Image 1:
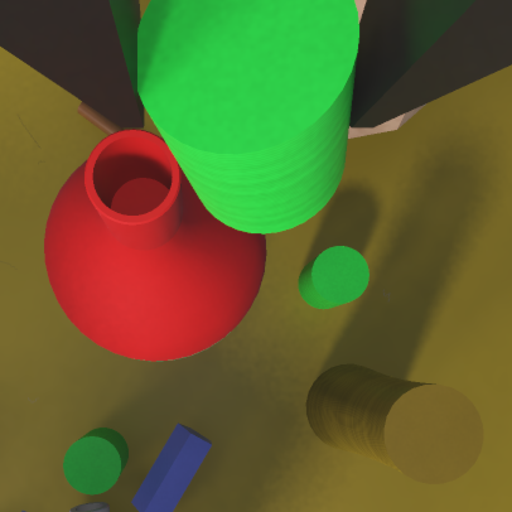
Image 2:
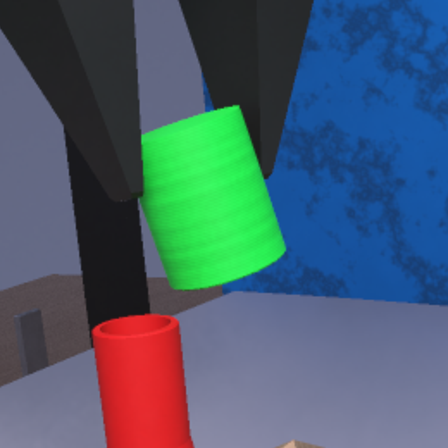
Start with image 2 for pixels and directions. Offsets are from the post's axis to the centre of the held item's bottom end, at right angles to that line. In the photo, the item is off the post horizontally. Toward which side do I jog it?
The left side
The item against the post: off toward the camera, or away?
away
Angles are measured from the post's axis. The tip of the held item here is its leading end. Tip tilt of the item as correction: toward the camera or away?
As correction, the tip should be tilted 3° toward the camera.
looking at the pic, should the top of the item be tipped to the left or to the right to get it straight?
right
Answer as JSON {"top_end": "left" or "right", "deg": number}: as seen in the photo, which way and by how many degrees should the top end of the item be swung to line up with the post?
{"top_end": "right", "deg": 13}
